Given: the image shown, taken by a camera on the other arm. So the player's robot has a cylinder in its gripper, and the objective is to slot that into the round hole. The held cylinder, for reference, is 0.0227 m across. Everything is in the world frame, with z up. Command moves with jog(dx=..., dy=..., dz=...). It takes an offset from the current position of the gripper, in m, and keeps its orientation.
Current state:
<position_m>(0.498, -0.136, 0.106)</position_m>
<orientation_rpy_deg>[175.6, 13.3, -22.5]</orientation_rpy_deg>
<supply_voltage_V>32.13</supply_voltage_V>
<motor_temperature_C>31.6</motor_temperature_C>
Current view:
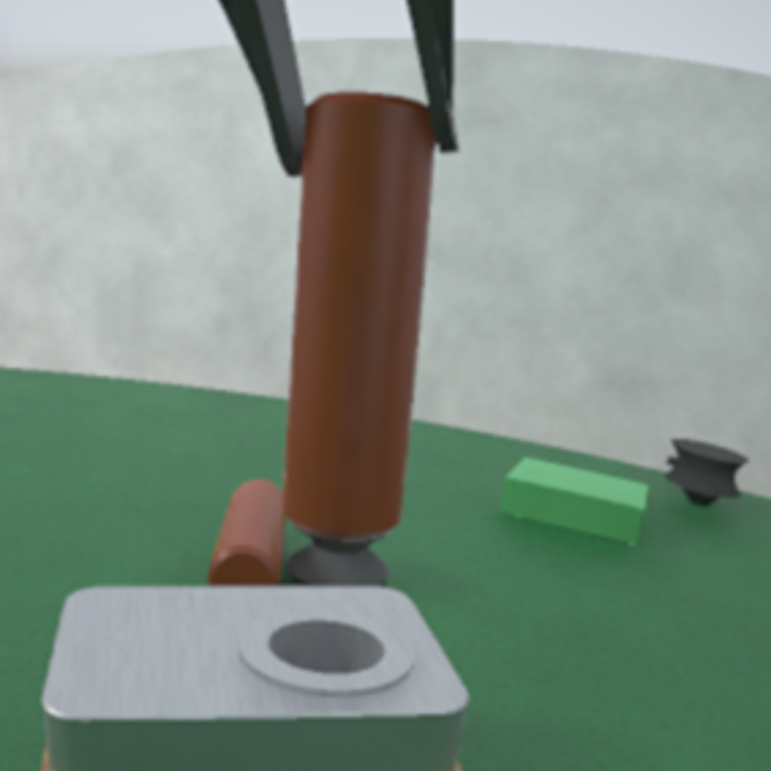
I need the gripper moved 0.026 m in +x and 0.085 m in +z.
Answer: jog(dx=0.026, dy=0.000, dz=0.085)
